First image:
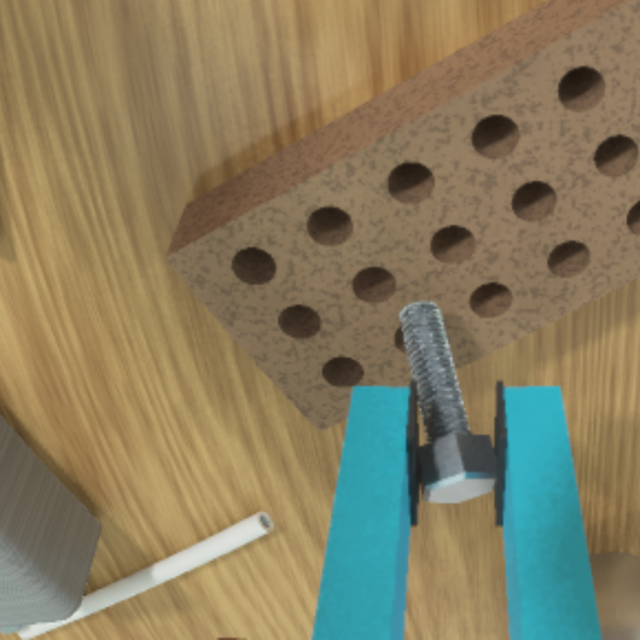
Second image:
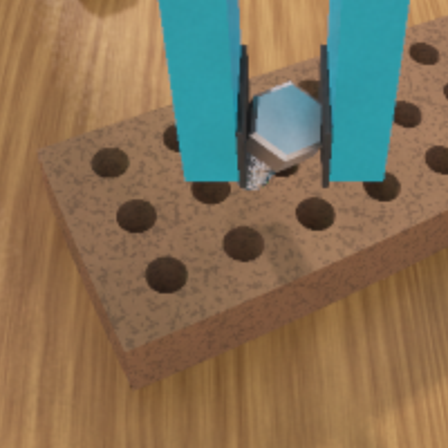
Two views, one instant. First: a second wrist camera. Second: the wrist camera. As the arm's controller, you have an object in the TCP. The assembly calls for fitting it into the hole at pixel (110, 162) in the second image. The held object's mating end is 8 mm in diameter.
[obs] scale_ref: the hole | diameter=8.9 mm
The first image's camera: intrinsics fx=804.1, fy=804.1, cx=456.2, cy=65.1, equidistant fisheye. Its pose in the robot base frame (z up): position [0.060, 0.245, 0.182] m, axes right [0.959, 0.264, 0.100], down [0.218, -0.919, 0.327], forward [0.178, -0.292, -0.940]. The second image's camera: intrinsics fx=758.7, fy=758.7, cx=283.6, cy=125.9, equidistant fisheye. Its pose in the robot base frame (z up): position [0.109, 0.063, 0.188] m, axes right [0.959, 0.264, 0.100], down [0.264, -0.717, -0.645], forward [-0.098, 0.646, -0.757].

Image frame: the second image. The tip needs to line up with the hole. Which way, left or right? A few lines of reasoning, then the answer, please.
Tip at (250, 173), hole at (110, 162)
Gap along the axis ≈ 7.8 mm
Pushed straight in, it lands at (248, 194)
Its miss has a component of 138.2 px right
Scale that way ≈ 4.49 px/mm
Offset = 138.2 / 4.49 = 30.8 mm
So: Left

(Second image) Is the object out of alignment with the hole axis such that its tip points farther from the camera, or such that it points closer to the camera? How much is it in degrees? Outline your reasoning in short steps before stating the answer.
Tip at (250, 173)
30 mm back along its center line: (280, 131)
If it were straight, that would be at (261, 74)
The difference has a component of 47.9 px closer to the camera
At about 4.2 px/mm, that's 47.9 / 4.2 = 11.4 mm
Its tail end leans asin(11.4 / 30) = 22° that way, so its tip points farther from the camera
So: 22° farther

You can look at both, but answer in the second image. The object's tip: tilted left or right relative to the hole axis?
Left

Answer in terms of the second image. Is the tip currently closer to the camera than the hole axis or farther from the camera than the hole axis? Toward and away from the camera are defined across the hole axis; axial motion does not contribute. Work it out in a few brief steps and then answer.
The second image: tip at (250, 173), hole at (110, 162)
The first image: tip at (419, 311), hole at (253, 266)
Let g be the gap along the axis, d the offset away from the second image's camera, and s the offset to the right in the second image
s ≈ 30.8 mm
In the second image it looks -6.1 mm out along the axis: 0.61 g + 0.78 d - 0.11 s = -6.1
In the first image it looks 1.7 mm out along the axis: 0.56 g - 0.76 d - 0.32 s = 1.7
Solving: g = 7.7 mm, d = -9.5 mm
So: Closer
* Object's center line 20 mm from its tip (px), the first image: (441, 404)
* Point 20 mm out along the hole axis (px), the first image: (240, 329)
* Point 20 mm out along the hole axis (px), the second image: (102, 103)
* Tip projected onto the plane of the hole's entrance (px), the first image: (416, 288)

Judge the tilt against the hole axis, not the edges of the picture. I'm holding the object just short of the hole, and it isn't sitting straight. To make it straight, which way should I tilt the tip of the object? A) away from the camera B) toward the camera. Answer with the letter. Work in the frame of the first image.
A
